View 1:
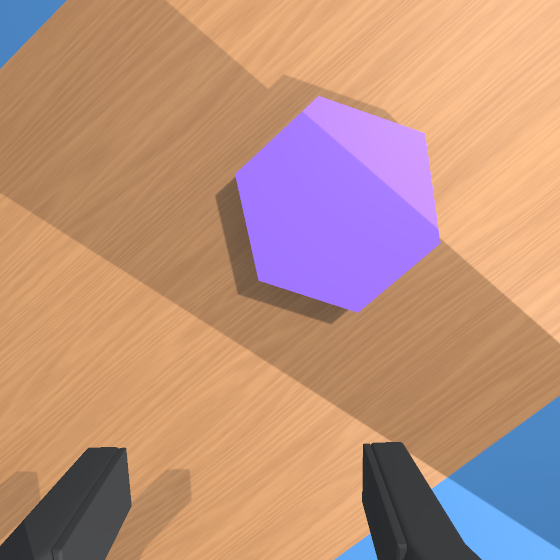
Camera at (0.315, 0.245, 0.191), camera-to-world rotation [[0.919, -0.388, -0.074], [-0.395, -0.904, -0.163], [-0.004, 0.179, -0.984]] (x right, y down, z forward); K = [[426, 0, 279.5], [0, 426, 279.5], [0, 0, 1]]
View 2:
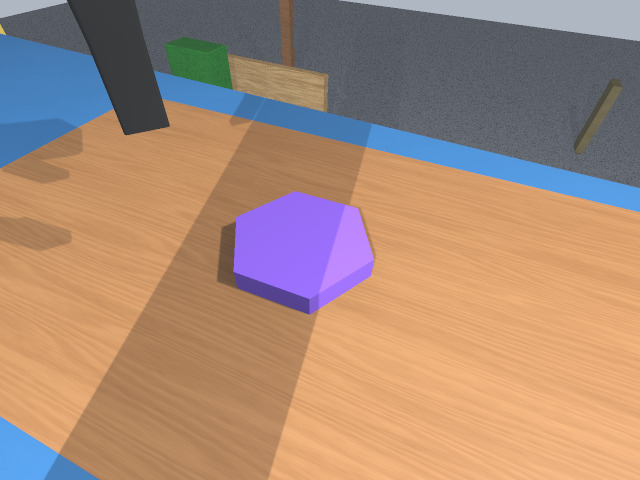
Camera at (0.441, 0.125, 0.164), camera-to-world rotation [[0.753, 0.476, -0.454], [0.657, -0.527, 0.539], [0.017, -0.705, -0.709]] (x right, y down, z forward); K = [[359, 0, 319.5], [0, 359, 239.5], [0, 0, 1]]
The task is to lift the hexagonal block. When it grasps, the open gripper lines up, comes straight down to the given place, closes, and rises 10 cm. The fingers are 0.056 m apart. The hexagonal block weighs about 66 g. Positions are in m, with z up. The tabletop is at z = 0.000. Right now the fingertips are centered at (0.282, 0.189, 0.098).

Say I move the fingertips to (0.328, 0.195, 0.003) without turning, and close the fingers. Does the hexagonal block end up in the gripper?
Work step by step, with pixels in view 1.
Open fingertips: (289, 296) and (414, 293)
Their height above the table: 0.003 m
Way in: a finger hits the hexagonal block at (289, 290).
Answer: No
